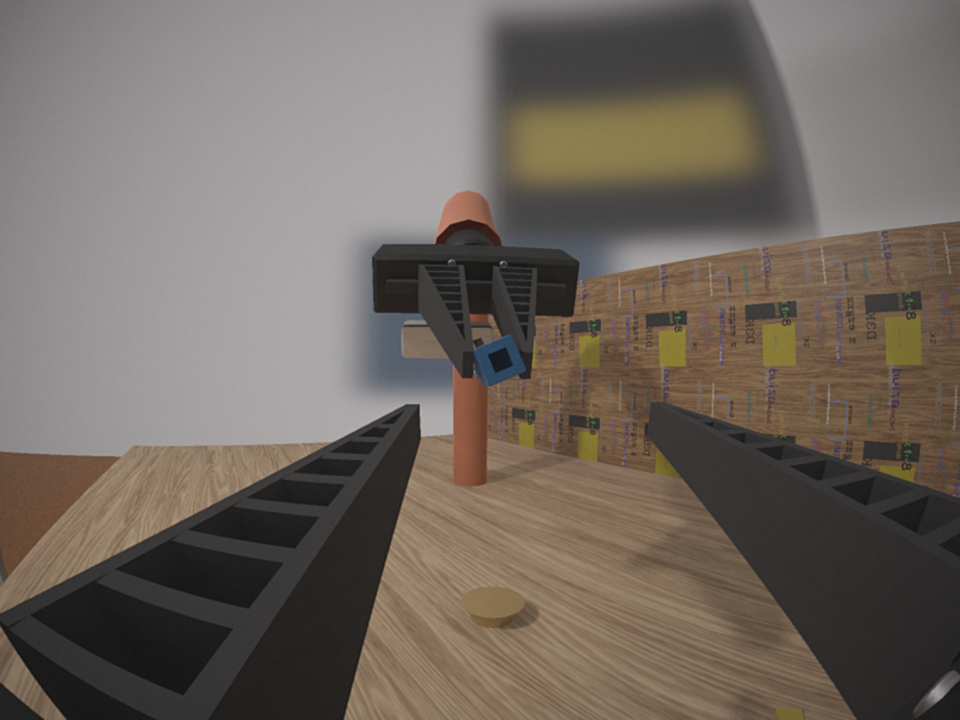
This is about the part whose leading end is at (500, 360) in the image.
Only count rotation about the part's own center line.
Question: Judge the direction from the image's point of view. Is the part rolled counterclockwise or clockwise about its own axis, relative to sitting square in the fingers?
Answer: counterclockwise
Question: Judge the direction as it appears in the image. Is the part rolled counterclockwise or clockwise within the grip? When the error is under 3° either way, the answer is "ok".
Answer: counterclockwise
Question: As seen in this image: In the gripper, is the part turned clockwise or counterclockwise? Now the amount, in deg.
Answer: 23° counterclockwise
